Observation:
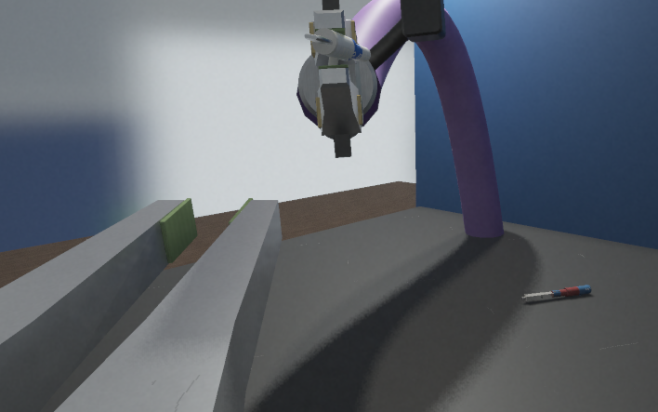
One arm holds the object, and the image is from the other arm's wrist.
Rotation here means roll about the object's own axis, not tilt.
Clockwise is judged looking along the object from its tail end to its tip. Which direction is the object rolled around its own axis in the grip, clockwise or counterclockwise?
Counterclockwise

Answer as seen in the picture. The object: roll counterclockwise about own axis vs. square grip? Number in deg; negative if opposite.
-16
